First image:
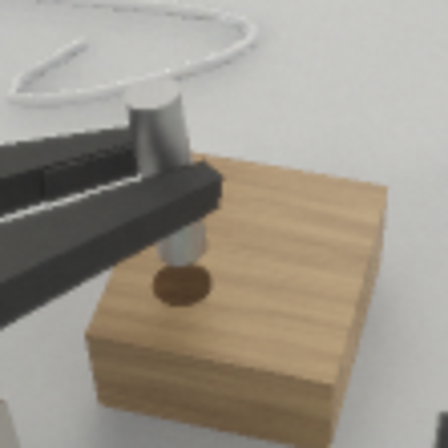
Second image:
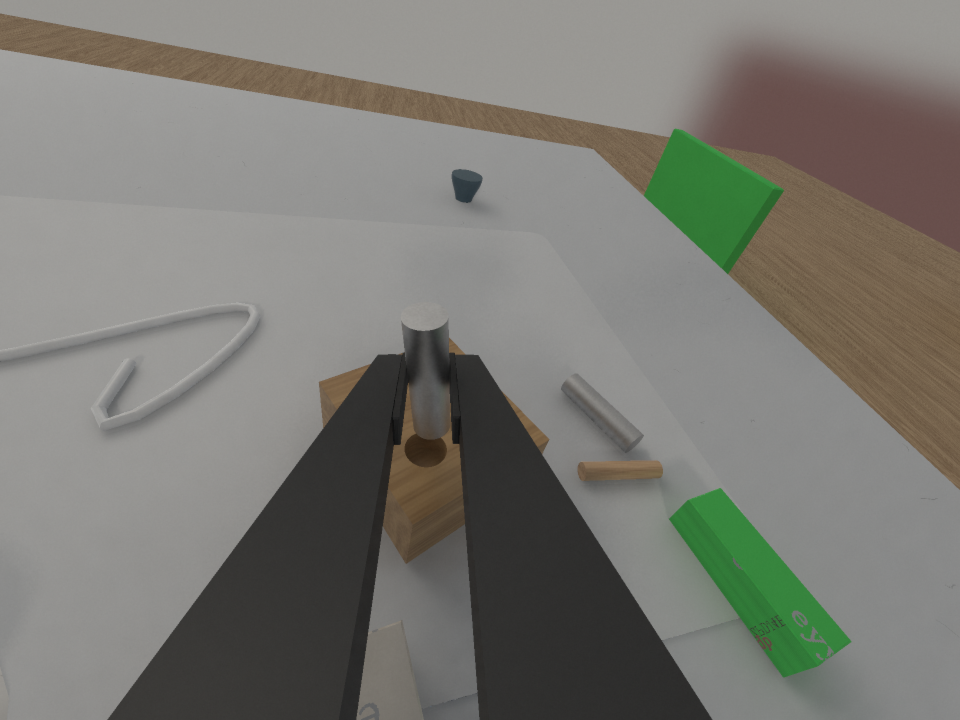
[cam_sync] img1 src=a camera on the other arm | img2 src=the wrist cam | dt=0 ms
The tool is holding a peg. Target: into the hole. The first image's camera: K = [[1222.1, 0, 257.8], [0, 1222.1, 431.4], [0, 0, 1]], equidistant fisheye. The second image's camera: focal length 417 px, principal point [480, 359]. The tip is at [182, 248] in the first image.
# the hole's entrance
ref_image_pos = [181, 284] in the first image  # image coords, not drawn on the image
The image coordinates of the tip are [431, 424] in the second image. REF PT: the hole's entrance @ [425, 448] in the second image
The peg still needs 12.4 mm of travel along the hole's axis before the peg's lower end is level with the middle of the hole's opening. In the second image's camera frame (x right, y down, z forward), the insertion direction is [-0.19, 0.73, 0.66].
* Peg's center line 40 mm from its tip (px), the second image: [425, 325]
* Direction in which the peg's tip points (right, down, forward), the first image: [0.11, 0.65, 0.75]
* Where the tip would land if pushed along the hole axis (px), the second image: [427, 447]
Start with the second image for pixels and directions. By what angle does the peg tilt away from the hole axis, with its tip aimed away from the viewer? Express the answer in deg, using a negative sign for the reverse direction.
+1
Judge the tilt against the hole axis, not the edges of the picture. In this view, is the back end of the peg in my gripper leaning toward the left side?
Yes
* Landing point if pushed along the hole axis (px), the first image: [185, 284]
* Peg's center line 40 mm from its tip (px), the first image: [153, 104]
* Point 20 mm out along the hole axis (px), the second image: [432, 410]
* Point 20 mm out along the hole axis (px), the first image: [176, 225]
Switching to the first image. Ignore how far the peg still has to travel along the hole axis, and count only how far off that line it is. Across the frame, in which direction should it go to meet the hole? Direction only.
left
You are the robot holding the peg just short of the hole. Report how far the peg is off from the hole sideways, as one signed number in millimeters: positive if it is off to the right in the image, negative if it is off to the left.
+1 mm
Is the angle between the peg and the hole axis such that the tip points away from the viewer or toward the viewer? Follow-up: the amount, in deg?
Toward, 7°
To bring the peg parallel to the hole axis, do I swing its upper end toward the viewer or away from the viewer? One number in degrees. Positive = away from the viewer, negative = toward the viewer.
-7
